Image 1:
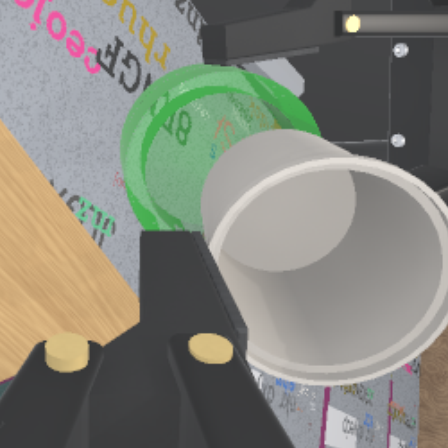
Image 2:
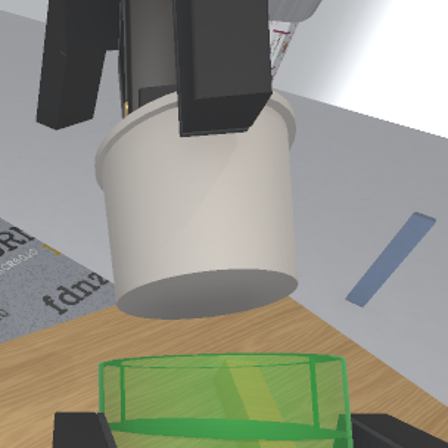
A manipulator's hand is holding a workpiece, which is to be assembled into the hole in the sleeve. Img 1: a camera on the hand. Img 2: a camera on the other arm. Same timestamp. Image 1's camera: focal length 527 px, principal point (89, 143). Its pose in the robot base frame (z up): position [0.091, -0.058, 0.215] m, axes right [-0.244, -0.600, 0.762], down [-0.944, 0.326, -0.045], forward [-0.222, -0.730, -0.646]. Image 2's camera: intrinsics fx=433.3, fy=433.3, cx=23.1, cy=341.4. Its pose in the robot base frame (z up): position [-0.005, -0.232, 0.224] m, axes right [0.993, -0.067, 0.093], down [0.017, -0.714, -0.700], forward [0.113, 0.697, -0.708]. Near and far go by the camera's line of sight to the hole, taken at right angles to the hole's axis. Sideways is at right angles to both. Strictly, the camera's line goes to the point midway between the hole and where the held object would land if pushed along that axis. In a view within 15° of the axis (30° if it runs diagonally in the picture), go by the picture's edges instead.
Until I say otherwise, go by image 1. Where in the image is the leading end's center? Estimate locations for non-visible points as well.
(278, 203)
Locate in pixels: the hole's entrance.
(224, 171)
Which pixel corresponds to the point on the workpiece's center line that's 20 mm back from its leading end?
(305, 242)
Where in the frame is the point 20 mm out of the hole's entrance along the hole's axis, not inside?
(248, 198)
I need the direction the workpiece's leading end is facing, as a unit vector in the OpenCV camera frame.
[0.09, -0.25, 0.96]
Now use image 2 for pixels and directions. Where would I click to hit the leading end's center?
(200, 298)
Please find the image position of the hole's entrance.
(209, 362)
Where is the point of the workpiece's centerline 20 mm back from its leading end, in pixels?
(192, 210)
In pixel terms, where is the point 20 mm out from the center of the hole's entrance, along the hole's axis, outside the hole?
(205, 275)
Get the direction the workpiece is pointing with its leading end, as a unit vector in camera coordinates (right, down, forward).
[0.01, 0.98, -0.20]
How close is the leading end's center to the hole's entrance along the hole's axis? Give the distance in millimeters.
12.6 mm
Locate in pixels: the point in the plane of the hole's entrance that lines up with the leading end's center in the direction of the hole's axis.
(203, 359)
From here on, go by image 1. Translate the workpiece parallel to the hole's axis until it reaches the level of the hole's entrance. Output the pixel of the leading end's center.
(260, 186)
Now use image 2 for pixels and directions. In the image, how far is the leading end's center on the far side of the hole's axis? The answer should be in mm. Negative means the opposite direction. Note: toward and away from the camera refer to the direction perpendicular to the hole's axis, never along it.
-9.8
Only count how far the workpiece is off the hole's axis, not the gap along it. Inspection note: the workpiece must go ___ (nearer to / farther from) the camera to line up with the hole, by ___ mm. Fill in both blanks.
Farther from, 9.8 mm
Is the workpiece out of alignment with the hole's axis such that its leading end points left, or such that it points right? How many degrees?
3° right
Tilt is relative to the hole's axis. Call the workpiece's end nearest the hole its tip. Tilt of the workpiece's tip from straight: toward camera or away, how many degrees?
Toward, 4°
